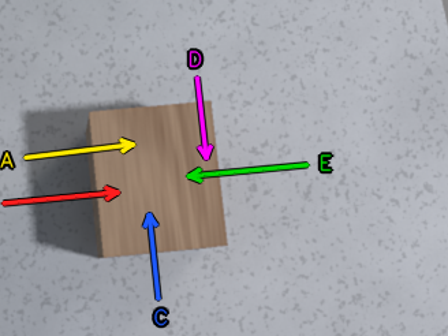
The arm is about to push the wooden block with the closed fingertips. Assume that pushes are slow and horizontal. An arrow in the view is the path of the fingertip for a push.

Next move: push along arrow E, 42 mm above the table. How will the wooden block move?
It slides along with almost no turn.
